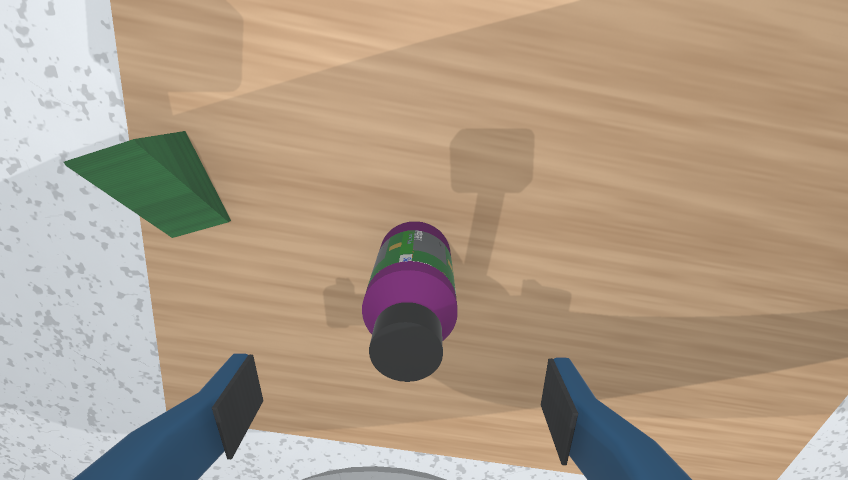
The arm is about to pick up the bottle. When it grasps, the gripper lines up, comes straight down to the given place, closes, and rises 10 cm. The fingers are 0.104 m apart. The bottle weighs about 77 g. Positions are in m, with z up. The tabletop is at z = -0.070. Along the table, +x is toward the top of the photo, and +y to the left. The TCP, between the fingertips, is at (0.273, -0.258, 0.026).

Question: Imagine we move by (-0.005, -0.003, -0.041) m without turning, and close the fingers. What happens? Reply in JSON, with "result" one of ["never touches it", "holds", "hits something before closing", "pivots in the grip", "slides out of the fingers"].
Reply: {"result": "holds"}

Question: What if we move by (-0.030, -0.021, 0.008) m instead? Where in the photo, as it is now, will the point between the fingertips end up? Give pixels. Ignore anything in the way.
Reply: (456, 457)

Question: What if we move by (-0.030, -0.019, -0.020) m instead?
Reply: (447, 399)
